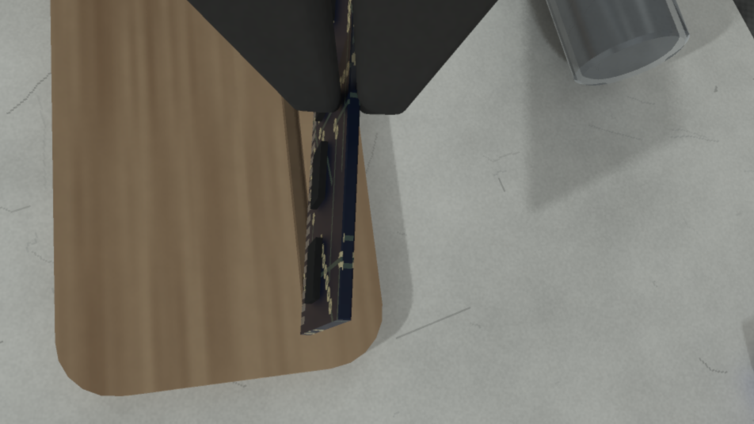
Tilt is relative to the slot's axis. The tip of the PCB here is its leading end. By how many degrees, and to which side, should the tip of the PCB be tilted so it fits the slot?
5° to the right
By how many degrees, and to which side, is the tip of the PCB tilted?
5° to the left
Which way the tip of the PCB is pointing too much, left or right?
It points too much to the left.
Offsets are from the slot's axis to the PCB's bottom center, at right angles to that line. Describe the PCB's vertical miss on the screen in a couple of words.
Too far down
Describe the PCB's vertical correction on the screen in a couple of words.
Move it up
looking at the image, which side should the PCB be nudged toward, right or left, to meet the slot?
left
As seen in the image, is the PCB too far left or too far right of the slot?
Too far right
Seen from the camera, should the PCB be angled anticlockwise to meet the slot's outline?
Yes
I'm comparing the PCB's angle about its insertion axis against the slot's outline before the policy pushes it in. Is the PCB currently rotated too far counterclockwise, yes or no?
No.
